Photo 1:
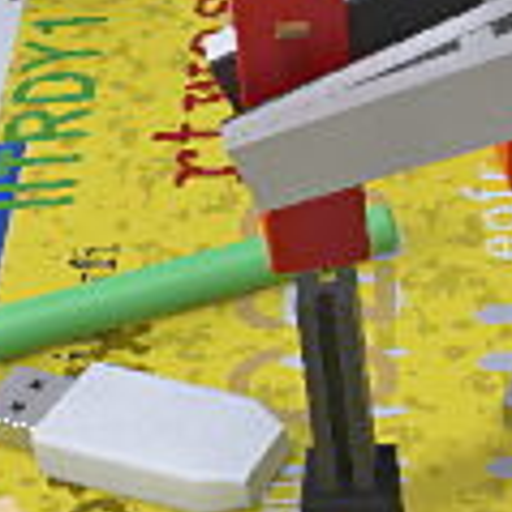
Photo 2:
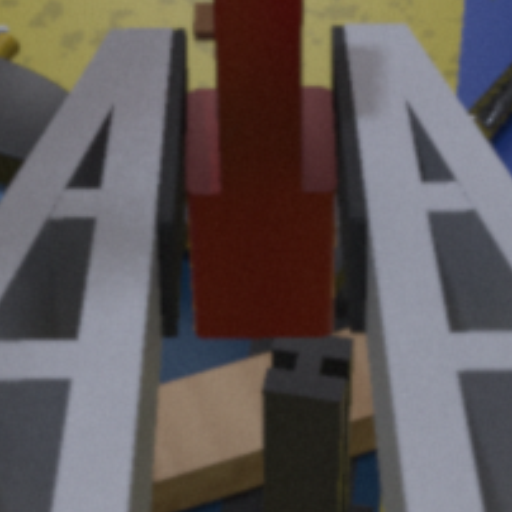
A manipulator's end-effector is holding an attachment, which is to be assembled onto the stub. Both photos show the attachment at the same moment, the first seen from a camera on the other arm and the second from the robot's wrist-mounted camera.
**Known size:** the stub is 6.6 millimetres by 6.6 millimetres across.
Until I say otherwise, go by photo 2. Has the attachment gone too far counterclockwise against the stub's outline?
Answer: Yes

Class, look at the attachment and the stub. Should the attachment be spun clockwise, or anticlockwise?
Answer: clockwise

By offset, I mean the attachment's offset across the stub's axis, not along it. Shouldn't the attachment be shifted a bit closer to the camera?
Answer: Yes

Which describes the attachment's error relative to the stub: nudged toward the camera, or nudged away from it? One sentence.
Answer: It's nudged away from the camera.
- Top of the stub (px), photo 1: (326, 287)
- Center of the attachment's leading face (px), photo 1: (316, 241)
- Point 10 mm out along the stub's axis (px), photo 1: (317, 215)
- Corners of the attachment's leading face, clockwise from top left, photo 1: (261, 221), (357, 207), (372, 262), (272, 277)
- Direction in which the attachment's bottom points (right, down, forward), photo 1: [0.03, 0.79, 0.61]
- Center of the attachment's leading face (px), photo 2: (263, 287)
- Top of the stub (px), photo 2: (308, 363)
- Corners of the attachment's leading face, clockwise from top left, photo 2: (196, 237), (328, 234), (333, 339), (194, 342)
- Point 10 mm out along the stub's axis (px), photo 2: (309, 286)
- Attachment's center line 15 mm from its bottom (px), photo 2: (260, 156)
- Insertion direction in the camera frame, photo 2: [0.00, 0.72, 0.69]
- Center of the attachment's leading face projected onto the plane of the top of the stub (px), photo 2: (264, 357)
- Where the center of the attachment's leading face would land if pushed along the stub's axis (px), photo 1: (324, 307)
